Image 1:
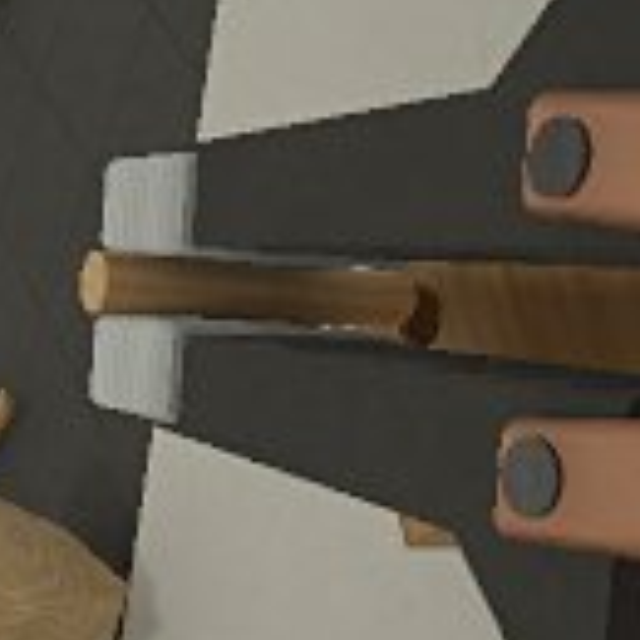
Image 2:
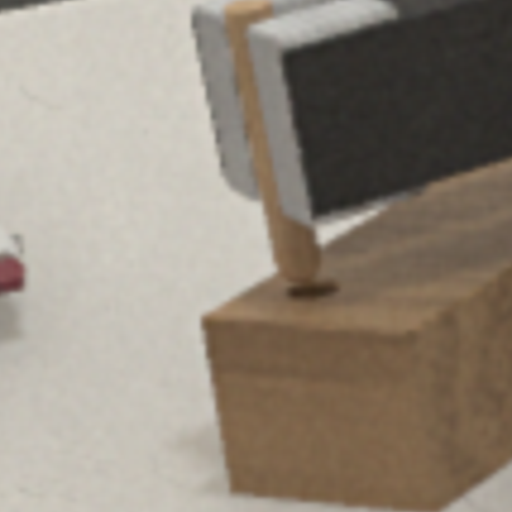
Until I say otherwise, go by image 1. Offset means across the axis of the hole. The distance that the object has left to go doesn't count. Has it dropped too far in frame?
No
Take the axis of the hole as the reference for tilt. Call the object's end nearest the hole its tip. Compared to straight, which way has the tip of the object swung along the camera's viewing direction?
Toward the camera
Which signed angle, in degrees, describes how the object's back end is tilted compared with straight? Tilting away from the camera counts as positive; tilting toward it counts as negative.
+2°
